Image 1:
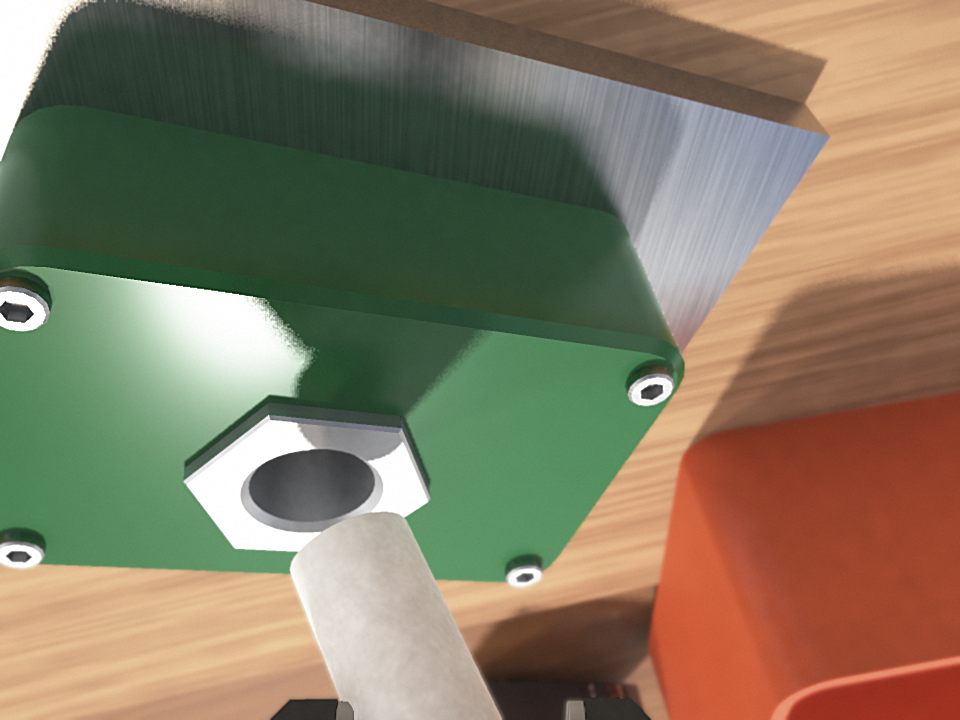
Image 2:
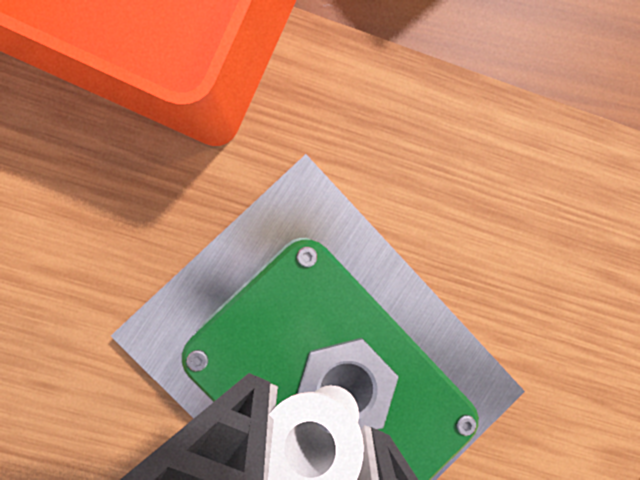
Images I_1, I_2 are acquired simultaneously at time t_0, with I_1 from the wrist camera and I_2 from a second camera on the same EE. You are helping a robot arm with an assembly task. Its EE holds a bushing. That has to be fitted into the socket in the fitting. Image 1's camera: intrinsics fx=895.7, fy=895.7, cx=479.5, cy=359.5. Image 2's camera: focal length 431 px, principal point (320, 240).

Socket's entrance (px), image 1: (313, 493)
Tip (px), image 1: (350, 548)
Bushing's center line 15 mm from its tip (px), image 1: (407, 679)
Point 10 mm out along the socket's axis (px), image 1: (315, 569)
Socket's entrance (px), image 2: (347, 391)
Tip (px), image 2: (331, 413)
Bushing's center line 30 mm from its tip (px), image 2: (313, 443)
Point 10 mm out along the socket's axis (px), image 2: (353, 406)
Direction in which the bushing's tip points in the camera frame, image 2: [0.13, 0.22, 0.97]
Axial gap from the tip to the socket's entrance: 10 mm
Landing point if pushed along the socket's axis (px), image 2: (327, 397)
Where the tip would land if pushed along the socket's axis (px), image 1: (345, 469)
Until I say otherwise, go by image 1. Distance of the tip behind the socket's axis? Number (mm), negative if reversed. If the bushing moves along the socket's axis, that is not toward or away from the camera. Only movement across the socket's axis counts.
-4
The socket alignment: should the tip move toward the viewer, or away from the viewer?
Away
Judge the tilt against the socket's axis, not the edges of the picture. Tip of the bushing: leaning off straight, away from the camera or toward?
Toward
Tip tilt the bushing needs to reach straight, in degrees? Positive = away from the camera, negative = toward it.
+5.2°
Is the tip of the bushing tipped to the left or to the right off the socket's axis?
Left
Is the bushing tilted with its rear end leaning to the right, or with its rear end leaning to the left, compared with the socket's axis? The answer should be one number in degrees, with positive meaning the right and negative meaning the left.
17.8
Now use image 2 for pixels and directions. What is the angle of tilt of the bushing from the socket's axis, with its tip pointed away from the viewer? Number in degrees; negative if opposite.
17.0
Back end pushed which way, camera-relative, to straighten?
Away from the camera.
